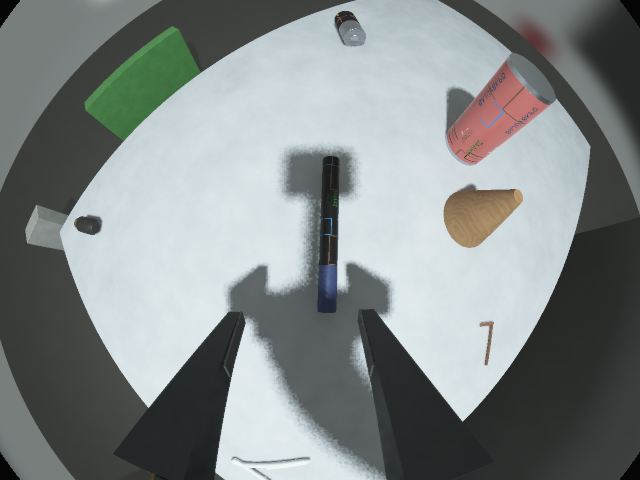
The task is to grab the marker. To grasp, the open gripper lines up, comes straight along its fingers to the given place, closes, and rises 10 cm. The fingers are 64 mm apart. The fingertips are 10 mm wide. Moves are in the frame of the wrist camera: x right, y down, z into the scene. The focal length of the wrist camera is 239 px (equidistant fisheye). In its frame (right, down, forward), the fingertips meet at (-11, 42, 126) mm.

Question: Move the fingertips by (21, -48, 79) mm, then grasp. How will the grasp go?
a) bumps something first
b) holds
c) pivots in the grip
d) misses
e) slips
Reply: b

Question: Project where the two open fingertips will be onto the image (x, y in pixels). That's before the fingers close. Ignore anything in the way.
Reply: (294, 235) and (368, 233)

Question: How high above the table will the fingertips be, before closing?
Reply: 12 mm

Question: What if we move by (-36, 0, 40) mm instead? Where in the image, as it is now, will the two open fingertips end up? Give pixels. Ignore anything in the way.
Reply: (215, 297) and (299, 298)

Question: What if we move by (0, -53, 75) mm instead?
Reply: (269, 228) and (344, 226)

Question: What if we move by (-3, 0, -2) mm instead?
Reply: (238, 317) and (353, 316)

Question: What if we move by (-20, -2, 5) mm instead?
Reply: (216, 307) and (322, 308)

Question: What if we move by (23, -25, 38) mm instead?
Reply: (290, 266) and (382, 262)

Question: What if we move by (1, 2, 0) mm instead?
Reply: (246, 320) and (359, 318)

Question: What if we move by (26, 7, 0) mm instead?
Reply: (288, 330) and (401, 323)

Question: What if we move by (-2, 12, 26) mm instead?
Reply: (253, 321) and (348, 319)
